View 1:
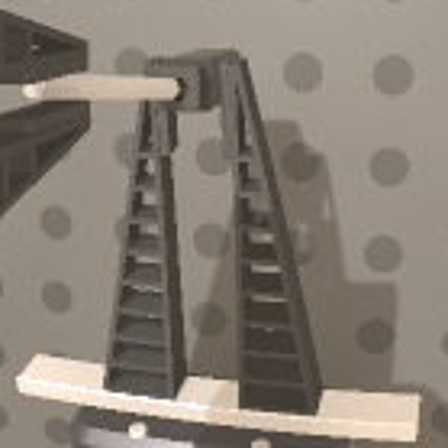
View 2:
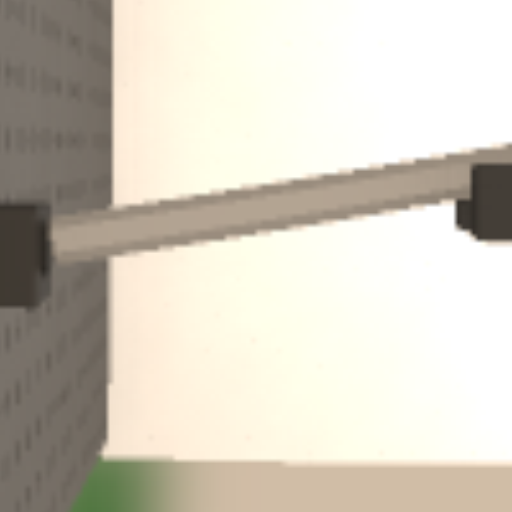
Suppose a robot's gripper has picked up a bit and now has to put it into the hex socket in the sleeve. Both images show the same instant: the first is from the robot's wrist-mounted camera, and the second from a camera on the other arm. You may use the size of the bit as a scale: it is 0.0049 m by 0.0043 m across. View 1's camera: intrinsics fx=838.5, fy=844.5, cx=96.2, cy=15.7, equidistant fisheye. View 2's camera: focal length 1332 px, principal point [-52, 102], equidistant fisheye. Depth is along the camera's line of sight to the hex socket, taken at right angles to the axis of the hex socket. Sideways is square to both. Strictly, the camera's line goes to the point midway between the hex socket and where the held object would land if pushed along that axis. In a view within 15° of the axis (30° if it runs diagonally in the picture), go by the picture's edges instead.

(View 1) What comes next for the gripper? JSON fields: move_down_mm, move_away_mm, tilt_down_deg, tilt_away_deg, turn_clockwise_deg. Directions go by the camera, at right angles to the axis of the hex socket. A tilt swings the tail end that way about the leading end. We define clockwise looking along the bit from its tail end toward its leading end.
{"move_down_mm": 0.6, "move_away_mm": -1.2, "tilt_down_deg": 9, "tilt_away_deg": -6, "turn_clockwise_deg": -6}
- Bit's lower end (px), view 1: [170, 88]
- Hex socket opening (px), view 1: [176, 88]
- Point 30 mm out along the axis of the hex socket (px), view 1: [129, 107]
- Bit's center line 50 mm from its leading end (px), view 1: [37, 86]
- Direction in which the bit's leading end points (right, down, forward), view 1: [0.52, 0.08, 0.85]
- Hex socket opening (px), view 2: [45, 254]
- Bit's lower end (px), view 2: [50, 241]
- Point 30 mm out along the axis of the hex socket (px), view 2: [338, 257]
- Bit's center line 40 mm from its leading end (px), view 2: [429, 181]
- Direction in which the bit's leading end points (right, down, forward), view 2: [-0.98, 0.15, 0.11]
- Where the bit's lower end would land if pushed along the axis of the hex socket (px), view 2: [45, 241]
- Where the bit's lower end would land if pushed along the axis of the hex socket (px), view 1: [170, 87]

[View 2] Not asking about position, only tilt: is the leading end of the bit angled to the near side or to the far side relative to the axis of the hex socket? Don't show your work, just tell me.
Near side
